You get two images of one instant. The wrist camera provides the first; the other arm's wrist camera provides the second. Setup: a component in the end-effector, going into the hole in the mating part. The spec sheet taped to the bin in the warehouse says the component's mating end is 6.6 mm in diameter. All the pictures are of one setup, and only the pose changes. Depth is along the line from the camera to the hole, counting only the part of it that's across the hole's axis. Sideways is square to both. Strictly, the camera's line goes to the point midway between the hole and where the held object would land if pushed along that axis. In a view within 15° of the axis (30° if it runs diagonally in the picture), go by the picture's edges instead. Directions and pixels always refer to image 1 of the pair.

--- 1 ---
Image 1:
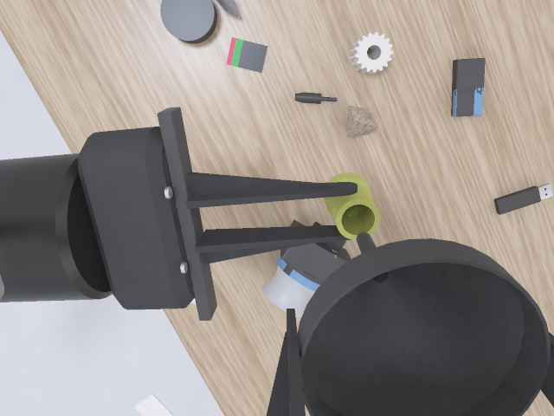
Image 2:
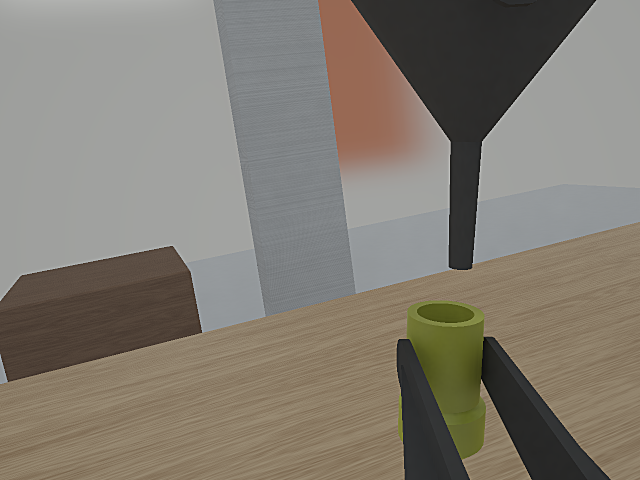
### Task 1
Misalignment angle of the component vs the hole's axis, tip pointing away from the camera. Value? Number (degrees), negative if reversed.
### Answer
0
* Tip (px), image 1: (363, 238)
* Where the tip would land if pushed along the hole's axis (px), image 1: (358, 226)

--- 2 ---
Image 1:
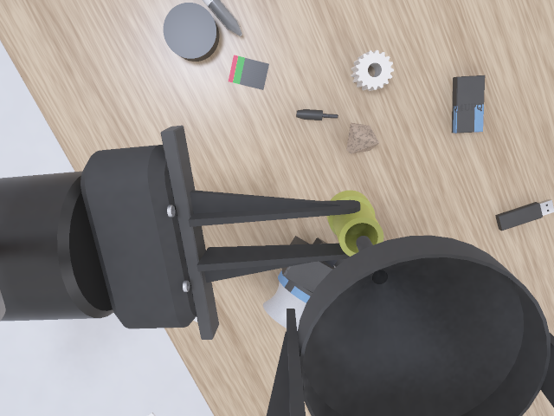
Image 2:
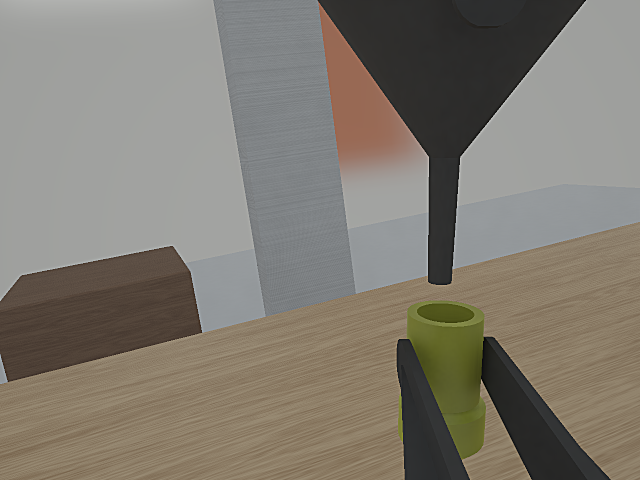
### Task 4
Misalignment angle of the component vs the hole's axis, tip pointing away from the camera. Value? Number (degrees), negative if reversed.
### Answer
0
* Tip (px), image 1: (363, 242)
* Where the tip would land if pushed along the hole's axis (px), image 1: (359, 234)
